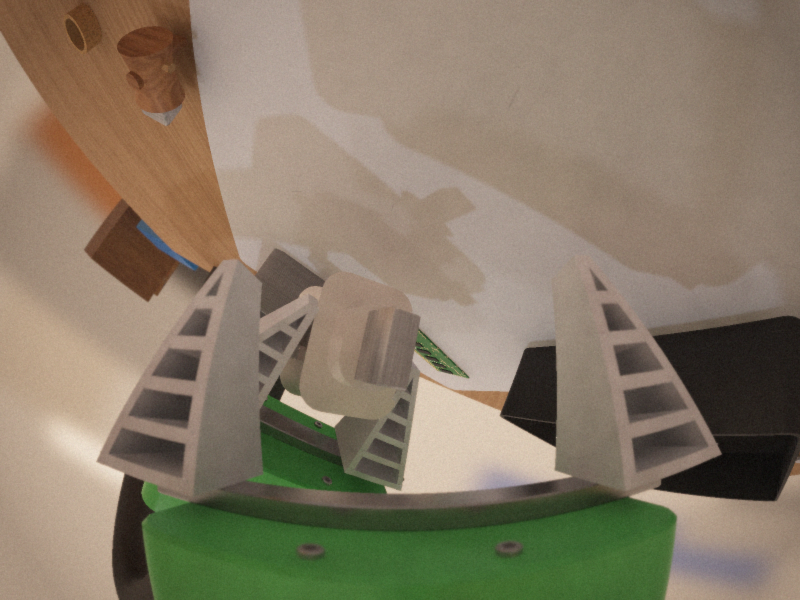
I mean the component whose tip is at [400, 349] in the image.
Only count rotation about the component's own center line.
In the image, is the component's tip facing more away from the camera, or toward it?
toward
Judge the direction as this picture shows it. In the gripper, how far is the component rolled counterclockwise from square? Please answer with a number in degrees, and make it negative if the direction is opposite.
15.4
